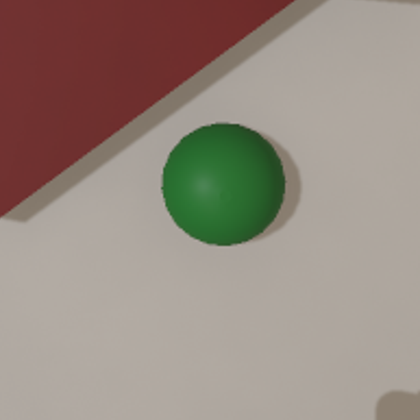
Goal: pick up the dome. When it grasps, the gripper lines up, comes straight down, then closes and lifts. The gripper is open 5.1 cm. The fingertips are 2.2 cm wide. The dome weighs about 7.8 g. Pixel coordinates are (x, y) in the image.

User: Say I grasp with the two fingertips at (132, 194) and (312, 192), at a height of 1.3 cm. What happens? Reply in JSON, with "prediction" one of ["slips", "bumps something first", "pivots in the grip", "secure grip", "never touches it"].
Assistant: {"prediction": "slips"}
